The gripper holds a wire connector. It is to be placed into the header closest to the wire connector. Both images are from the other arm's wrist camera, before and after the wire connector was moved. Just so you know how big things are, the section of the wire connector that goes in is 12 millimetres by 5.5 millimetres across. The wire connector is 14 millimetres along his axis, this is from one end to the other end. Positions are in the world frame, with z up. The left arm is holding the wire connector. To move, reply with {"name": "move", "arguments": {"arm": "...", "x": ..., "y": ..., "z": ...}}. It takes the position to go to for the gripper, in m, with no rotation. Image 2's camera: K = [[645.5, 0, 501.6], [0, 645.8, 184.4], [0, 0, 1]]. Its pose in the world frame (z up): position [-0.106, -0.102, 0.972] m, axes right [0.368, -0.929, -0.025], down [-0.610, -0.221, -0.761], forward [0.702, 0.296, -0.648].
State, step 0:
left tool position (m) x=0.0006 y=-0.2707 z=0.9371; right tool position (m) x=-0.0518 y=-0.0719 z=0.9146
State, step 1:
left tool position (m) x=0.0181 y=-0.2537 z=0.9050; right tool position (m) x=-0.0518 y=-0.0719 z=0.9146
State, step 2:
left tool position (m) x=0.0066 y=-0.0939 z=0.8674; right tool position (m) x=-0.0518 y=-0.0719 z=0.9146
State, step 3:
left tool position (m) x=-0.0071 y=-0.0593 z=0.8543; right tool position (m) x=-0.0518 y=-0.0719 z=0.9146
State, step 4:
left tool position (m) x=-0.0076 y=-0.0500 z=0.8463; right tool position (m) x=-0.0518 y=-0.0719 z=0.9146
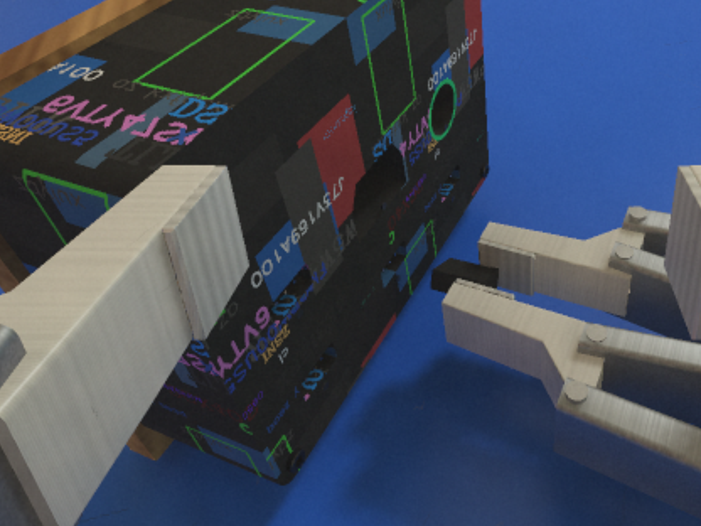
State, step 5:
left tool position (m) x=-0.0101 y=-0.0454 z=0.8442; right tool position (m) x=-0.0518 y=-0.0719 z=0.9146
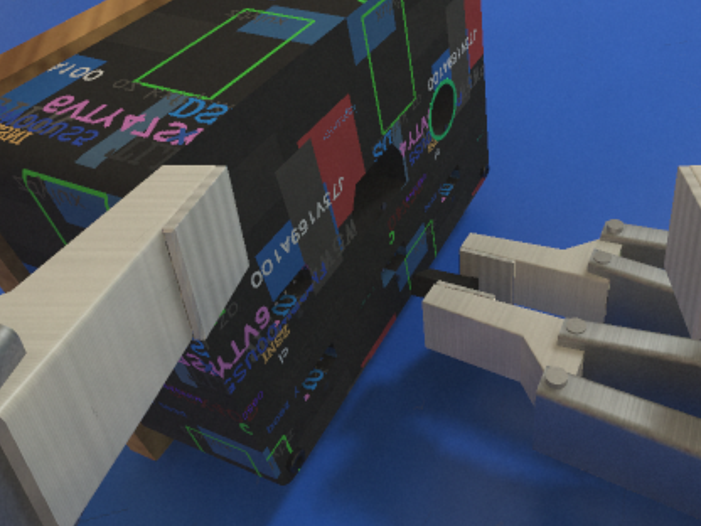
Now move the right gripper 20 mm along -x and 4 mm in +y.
{"name": "move", "arguments": {"arm": "right", "x": -0.0718, "y": -0.0679, "z": 0.9146}}
